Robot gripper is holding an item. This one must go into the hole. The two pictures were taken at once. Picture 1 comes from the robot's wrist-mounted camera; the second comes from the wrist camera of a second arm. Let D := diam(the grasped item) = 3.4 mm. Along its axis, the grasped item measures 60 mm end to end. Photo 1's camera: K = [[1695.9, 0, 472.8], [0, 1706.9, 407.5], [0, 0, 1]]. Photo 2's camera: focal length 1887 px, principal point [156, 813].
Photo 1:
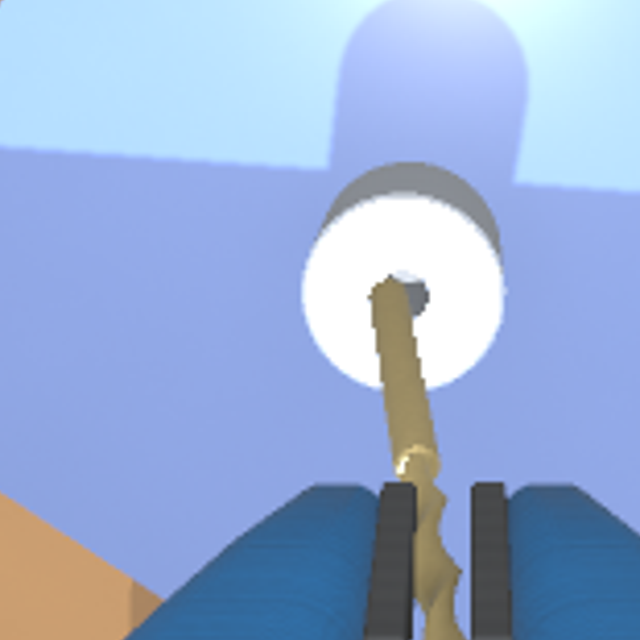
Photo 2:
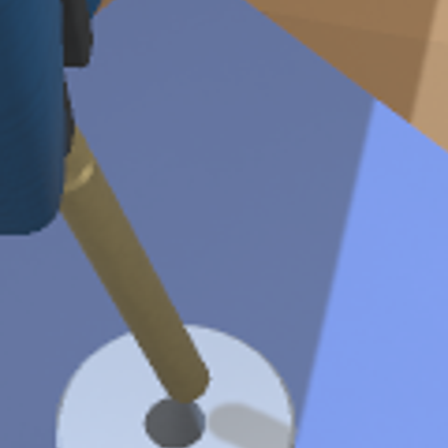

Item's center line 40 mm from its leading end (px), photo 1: [436, 577]
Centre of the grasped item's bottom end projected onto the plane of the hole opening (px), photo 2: [189, 410]
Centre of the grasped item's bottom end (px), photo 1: [387, 295]
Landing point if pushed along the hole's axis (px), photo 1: [389, 286]
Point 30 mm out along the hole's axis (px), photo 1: [387, 395]
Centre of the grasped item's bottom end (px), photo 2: [188, 383]
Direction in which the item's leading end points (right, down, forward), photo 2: [0.28, 0.26, 0.92]
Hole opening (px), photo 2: [175, 423]
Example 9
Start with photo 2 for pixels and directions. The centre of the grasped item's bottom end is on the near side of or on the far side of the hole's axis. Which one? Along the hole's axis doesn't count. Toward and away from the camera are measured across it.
Far side
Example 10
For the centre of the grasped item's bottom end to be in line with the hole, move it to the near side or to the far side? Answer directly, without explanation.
Near side
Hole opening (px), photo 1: [403, 295]
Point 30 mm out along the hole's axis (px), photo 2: [164, 141]
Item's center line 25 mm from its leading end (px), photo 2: [77, 184]
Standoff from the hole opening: 3.5 mm
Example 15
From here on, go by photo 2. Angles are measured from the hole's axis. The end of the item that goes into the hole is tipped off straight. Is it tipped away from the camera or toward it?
away
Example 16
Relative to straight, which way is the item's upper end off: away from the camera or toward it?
Its upper end is off toward the camera.
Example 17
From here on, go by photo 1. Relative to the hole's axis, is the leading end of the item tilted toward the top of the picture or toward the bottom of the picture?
Up
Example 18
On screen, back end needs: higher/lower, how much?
Higher, 13.6°
